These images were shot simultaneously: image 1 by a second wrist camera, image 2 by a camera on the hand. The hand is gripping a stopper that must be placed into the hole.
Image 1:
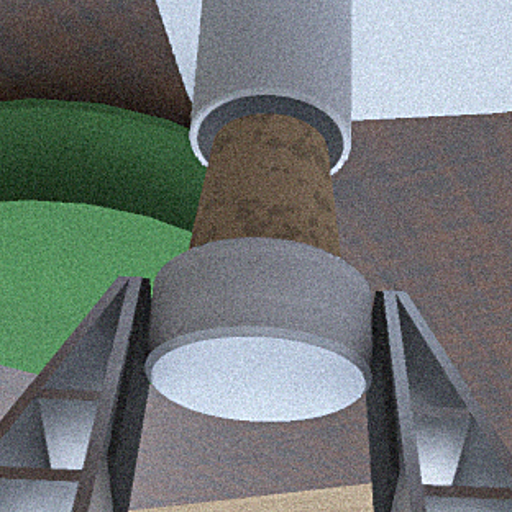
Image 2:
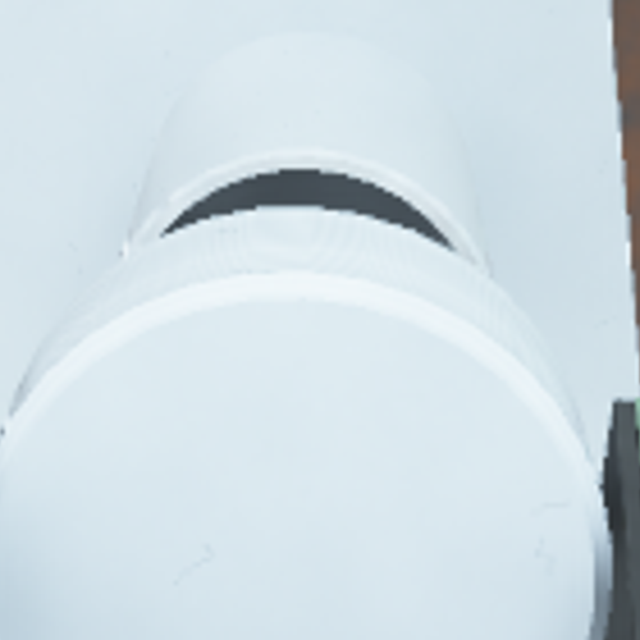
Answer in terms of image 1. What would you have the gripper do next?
It's lined up and straight, so guide it straight in.
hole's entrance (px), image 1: (270, 144)
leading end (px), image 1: (270, 151)
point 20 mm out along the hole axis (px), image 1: (265, 249)
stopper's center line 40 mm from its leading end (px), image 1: (259, 376)
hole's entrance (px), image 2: (303, 348)
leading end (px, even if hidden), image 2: (303, 354)
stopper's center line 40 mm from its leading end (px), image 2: (292, 584)
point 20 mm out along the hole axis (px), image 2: (299, 448)
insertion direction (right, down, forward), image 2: [-0.03, -0.39, 0.92]
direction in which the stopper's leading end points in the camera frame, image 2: [-0.04, -0.39, 0.92]
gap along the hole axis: 1.3 mm
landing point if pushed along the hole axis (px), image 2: (303, 348)
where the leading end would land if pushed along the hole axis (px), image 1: (270, 144)
